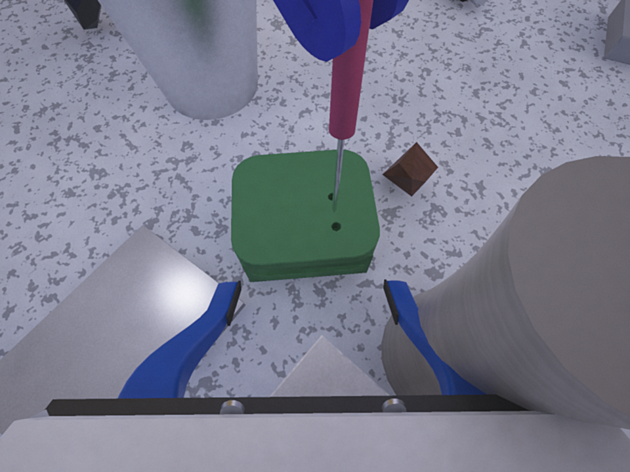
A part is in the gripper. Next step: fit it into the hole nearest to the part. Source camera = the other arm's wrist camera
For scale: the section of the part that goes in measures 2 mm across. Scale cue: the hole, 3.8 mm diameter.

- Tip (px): (334, 212)
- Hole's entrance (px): (336, 226)
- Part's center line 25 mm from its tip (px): (338, 165)
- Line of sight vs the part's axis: 37 degrees
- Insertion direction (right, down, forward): [0.00, 0.43, 0.91]
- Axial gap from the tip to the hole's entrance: 12 mm
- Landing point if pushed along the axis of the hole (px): (332, 226)
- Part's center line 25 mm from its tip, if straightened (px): (337, 173)
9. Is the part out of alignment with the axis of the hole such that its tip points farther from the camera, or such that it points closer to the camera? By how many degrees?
8 degrees closer
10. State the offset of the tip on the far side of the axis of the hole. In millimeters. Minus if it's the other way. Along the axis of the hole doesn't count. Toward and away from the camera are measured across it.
0
